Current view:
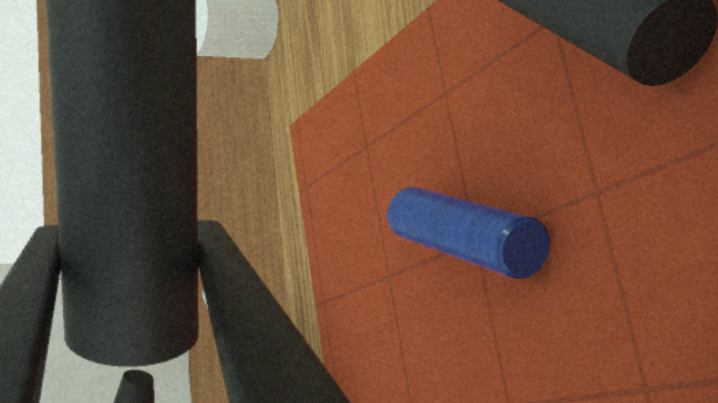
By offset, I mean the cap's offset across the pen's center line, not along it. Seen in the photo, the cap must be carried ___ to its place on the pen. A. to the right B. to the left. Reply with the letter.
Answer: A

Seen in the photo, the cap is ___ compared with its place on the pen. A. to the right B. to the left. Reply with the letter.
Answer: B

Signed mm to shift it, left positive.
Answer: -1.8 mm

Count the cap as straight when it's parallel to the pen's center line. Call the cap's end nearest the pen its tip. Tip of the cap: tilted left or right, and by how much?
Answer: Right by 9°
